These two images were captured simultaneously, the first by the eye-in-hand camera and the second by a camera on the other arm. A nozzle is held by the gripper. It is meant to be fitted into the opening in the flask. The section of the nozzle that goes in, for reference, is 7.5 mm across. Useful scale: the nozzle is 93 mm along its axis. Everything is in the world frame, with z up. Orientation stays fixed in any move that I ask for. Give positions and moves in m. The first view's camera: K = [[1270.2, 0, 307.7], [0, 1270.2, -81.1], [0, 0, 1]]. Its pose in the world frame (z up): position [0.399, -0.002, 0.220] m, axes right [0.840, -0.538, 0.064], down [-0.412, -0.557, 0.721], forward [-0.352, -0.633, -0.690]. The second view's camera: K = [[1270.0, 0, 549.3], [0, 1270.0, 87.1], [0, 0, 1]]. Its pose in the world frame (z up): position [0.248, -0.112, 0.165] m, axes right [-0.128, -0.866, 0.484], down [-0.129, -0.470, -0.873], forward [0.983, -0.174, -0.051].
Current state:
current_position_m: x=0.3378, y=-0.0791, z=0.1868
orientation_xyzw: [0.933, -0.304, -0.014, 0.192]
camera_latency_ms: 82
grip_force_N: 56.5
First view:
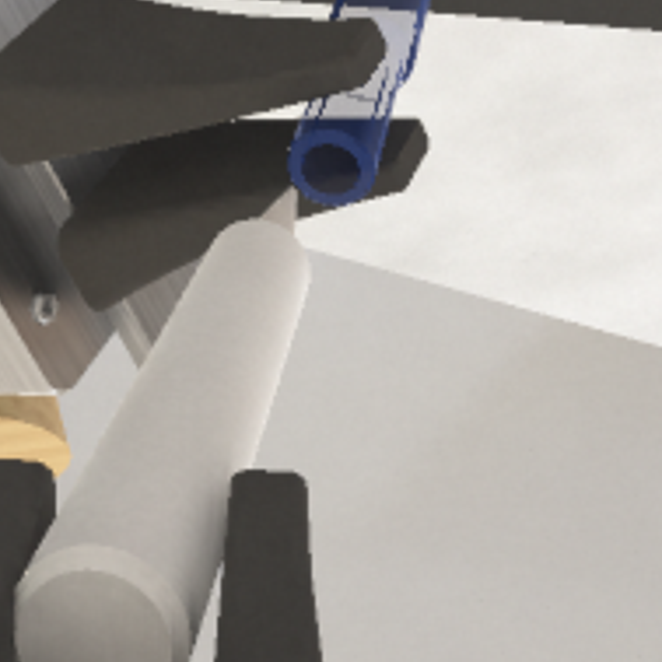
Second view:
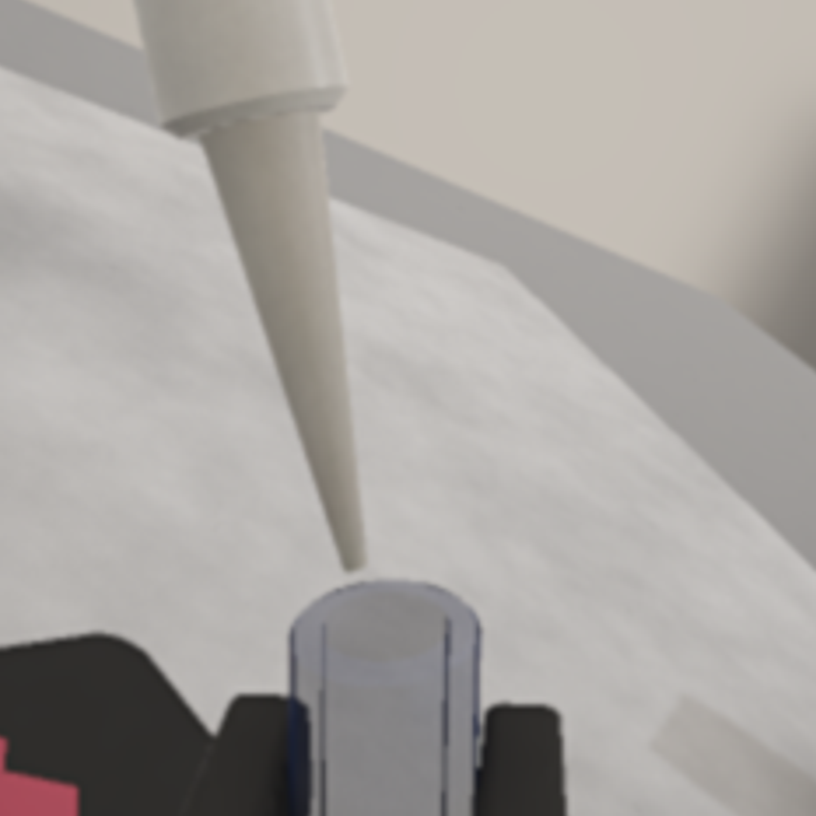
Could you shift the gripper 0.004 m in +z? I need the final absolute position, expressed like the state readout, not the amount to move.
x=0.3378, y=-0.0791, z=0.1908
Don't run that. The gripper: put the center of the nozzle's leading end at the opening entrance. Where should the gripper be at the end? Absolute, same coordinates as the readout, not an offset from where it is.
x=0.3415, y=-0.0836, z=0.1824
